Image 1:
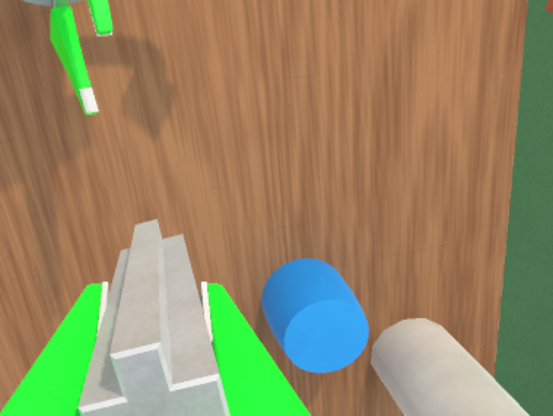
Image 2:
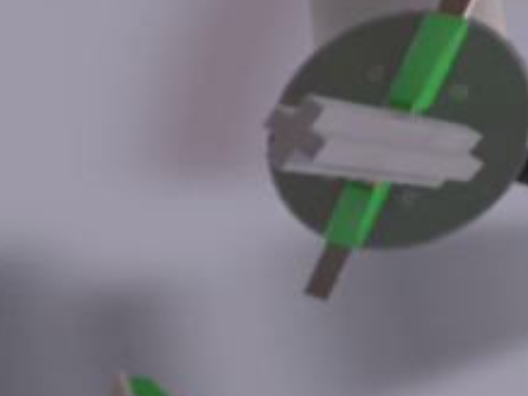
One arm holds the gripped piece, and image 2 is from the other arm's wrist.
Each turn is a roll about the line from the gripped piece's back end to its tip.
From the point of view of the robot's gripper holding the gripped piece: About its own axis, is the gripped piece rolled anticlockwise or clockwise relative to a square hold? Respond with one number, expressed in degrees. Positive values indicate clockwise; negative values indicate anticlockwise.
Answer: -15.0
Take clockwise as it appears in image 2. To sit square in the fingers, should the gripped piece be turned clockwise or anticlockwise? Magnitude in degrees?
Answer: anticlockwise, 15.0°
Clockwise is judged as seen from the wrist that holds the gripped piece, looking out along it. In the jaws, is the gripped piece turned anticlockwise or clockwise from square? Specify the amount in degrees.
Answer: anticlockwise, 15.0°
